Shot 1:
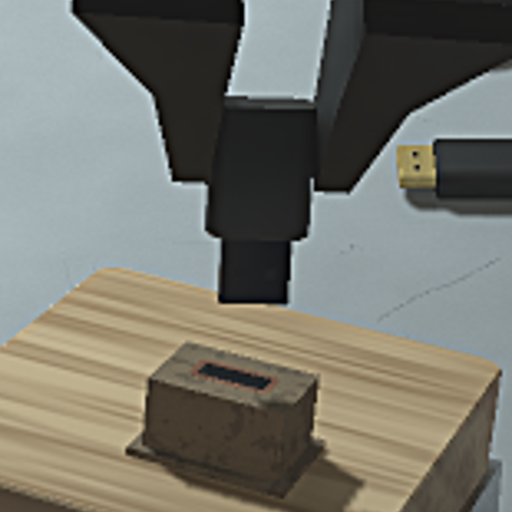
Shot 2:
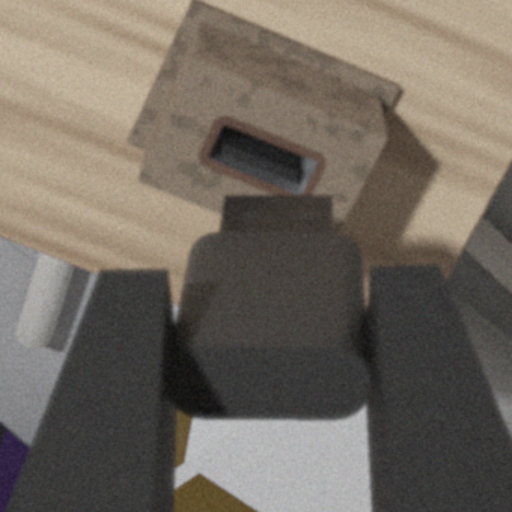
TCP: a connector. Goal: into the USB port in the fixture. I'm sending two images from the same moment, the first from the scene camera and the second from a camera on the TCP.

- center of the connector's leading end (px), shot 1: (252, 300)
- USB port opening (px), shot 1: (234, 376)
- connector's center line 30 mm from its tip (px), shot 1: (262, 132)
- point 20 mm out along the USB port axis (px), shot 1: (245, 271)
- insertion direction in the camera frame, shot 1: [-0.08, 0.94, 0.34]
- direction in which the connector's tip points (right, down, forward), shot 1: [-0.04, 0.96, 0.27]
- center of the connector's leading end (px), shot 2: (278, 212)
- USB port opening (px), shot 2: (262, 160)
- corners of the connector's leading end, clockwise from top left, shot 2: (223, 193), (332, 194), (332, 231), (224, 231)
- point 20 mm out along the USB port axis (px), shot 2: (262, 242)
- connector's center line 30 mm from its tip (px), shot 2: (270, 352)
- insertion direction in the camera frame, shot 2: [-0.01, -0.32, 0.95]
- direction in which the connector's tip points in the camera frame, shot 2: [0.03, -0.26, 0.97]
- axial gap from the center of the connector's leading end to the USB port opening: 14.4 mm
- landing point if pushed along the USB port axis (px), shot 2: (276, 155)
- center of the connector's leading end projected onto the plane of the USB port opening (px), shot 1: (244, 375)

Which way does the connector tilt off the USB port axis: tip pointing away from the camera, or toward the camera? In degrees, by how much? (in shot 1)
toward, 3.6°

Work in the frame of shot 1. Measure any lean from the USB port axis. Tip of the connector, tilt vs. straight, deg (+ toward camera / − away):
3.6°

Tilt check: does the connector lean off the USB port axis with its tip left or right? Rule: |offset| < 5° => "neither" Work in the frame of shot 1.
neither

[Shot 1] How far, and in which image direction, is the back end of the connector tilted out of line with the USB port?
2.5° to the left

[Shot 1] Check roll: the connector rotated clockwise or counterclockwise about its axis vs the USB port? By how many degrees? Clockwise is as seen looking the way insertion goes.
counterclockwise, 25.0°

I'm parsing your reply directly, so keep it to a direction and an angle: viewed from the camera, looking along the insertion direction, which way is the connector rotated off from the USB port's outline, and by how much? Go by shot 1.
counterclockwise 25.0°

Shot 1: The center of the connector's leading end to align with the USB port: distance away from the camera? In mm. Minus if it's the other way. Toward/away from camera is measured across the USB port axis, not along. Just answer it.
-0.8

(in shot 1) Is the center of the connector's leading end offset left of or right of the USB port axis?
right

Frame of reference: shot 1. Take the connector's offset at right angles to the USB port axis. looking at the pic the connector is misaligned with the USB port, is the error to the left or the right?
to the right

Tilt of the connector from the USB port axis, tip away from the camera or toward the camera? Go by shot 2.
away

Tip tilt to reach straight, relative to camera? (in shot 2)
3.9° toward the camera.
